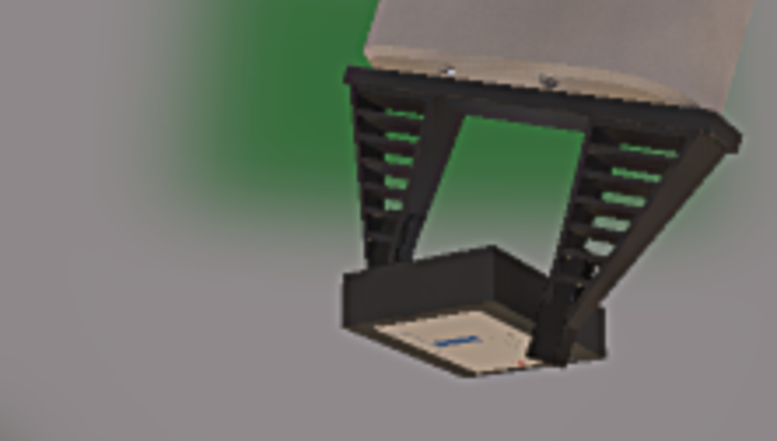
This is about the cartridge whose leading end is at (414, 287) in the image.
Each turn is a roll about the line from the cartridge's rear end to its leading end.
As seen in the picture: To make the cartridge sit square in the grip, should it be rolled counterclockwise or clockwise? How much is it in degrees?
21° clockwise
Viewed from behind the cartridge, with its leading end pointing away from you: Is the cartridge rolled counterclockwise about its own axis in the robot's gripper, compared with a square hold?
No
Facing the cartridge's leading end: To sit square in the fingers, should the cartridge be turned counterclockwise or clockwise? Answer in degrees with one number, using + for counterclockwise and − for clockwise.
-21
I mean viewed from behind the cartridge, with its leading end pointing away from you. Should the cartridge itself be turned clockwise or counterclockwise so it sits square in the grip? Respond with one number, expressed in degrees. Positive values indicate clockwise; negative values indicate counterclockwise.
-21
